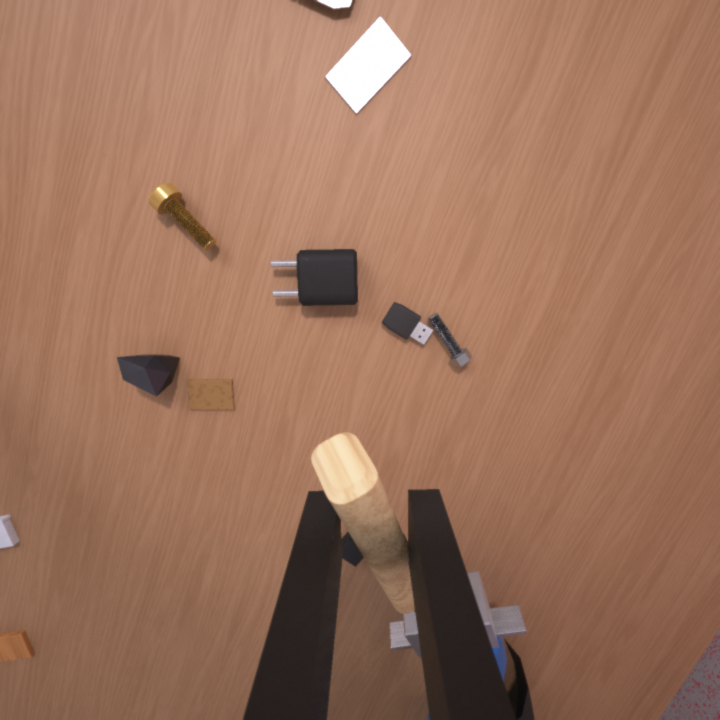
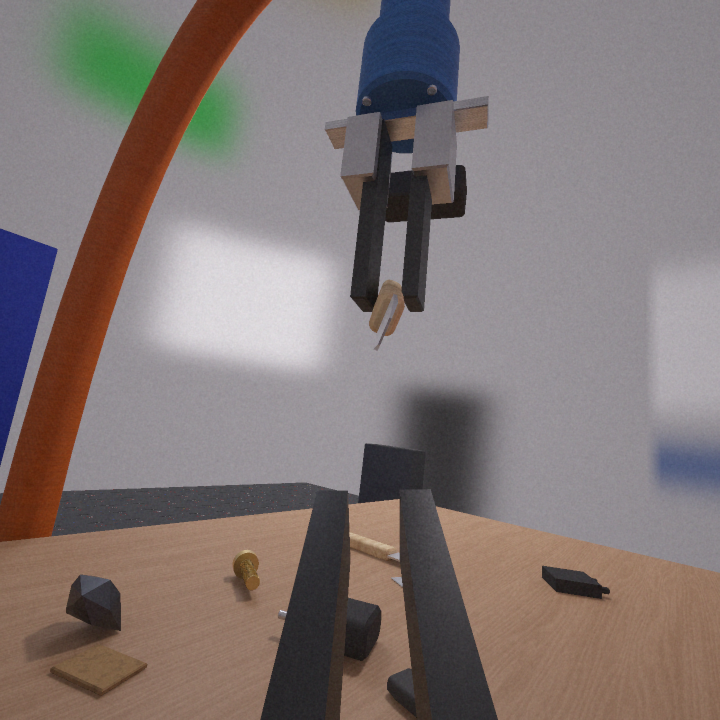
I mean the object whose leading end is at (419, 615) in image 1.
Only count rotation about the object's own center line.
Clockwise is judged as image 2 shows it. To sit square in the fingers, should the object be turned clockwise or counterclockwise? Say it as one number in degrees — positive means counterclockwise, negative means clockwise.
25

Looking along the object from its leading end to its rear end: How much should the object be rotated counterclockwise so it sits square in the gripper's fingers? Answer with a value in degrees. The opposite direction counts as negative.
25
